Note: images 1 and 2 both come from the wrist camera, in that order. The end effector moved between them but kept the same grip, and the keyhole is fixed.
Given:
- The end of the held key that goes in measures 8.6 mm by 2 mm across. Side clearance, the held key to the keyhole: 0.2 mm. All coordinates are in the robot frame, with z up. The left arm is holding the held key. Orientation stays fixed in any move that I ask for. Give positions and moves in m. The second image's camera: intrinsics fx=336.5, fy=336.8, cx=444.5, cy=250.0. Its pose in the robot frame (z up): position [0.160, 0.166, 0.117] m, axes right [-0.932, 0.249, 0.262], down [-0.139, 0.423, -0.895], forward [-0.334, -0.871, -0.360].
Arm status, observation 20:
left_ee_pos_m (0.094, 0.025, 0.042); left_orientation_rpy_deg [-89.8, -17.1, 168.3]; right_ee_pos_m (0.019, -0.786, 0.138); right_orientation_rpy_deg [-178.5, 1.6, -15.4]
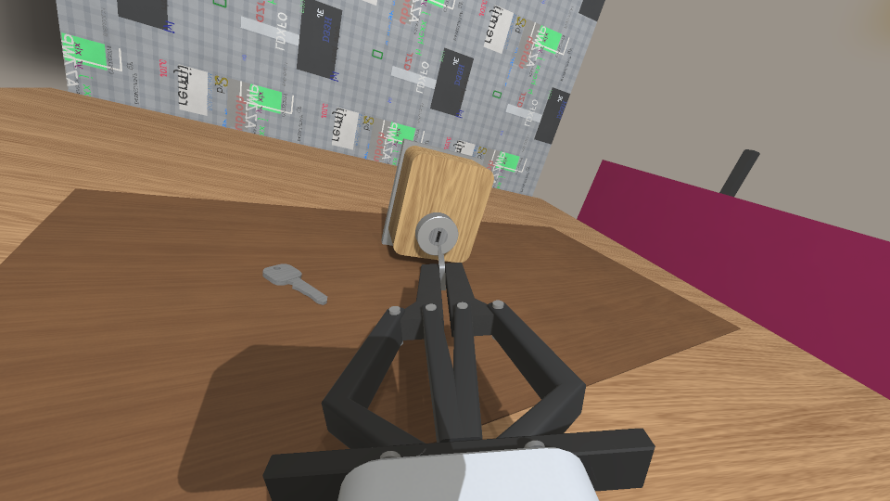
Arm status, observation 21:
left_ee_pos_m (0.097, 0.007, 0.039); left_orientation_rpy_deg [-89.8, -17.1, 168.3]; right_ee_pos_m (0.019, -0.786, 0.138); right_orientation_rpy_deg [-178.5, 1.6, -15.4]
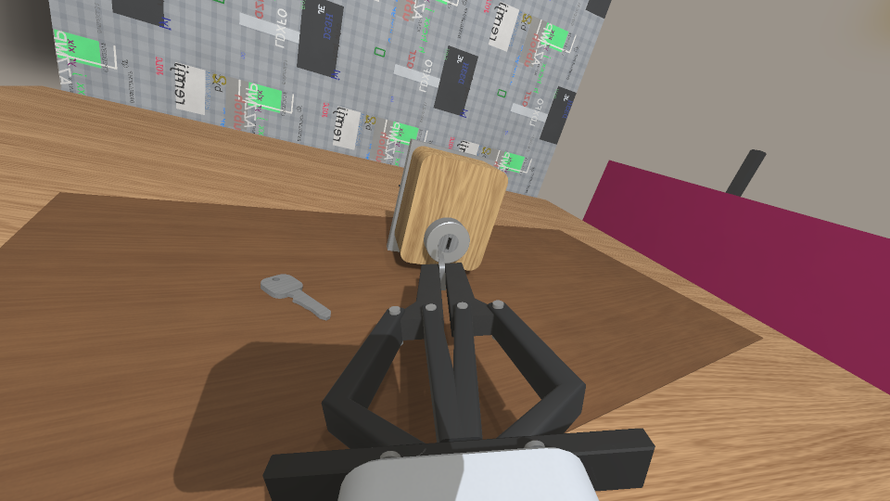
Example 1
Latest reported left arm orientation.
[-89.8, -17.1, 168.3]
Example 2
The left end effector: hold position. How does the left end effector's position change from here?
(0.000, 0.000, 0.000)
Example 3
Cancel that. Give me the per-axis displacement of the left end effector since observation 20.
(0.003, -0.018, -0.003)
